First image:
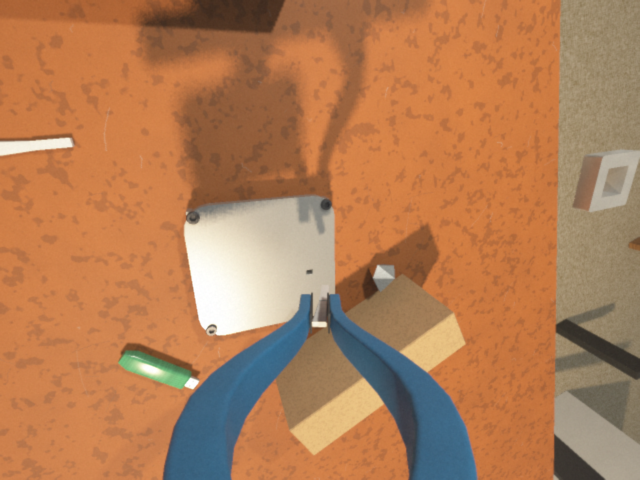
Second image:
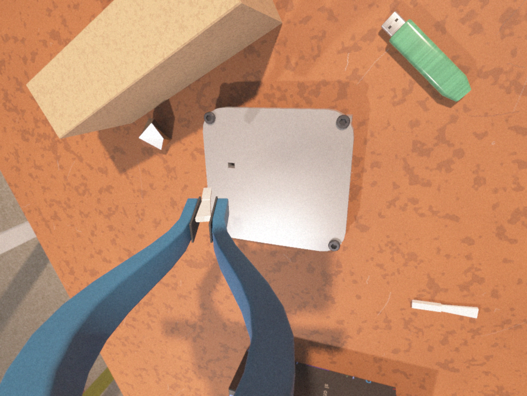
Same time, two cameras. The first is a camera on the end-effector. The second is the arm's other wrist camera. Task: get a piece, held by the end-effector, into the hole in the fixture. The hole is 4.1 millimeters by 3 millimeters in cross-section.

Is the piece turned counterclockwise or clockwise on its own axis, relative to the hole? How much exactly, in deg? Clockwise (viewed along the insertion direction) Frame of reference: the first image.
Unclear from this view: probably between 7 deg clockwise and 32 deg counterclockwise. A closer look or another angle would help.
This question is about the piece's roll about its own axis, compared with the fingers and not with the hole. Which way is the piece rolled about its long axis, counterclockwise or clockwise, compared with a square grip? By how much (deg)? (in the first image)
Can't tell exactly from this view: probably between 31 deg clockwise and 7 deg counterclockwise. A closer look or another angle would help.
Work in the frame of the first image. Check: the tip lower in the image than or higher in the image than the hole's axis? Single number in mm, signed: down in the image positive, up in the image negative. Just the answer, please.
-4.7
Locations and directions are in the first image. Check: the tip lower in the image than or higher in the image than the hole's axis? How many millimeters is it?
Higher, 4.7 mm
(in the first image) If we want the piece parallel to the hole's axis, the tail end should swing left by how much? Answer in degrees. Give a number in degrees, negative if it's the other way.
-25
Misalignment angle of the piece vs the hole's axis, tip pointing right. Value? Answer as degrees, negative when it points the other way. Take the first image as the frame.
+25
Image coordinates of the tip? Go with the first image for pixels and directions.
(325, 287)
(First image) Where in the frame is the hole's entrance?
(309, 272)
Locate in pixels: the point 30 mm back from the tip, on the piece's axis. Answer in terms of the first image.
(319, 320)
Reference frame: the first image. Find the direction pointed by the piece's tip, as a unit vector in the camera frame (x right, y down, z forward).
[0.10, -0.34, 0.94]
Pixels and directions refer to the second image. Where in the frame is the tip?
(207, 190)
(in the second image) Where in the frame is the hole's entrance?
(231, 165)
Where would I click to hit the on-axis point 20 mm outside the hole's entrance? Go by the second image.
(215, 175)
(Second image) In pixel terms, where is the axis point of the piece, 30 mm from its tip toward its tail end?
(204, 215)
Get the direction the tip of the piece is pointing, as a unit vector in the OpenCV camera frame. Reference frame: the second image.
[-0.10, -0.37, 0.92]
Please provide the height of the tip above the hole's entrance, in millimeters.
29.6 mm
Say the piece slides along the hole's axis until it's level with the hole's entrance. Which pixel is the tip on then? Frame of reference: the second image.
(231, 173)
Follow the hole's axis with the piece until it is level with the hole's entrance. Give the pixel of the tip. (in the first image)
(309, 265)
